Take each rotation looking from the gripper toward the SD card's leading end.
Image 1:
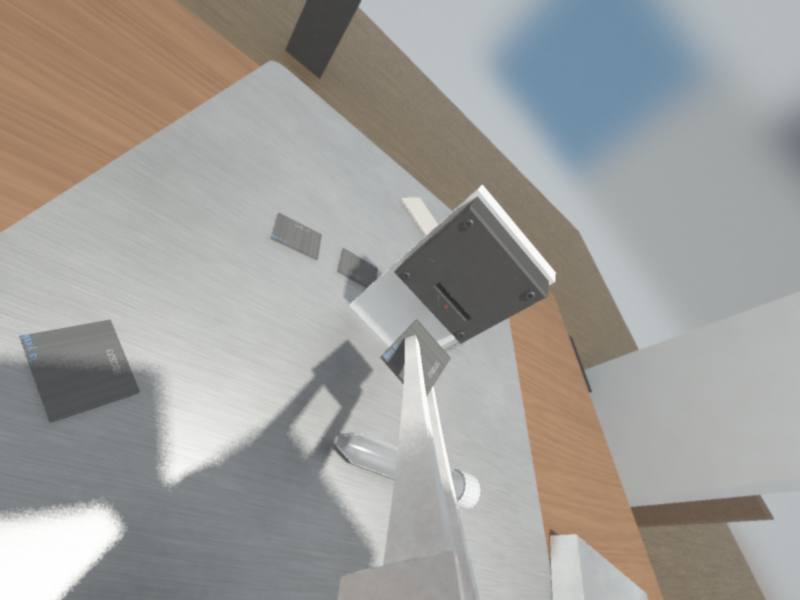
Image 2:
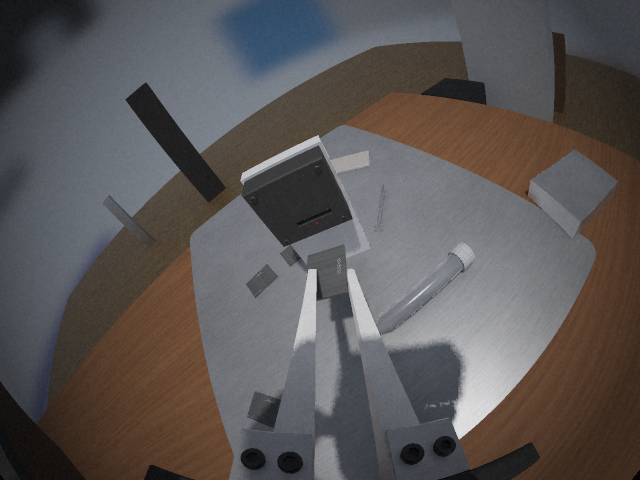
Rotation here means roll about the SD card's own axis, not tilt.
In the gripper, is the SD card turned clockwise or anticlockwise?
Anticlockwise
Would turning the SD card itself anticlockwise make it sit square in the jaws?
No
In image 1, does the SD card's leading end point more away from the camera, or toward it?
Away
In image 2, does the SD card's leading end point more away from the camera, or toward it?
Away
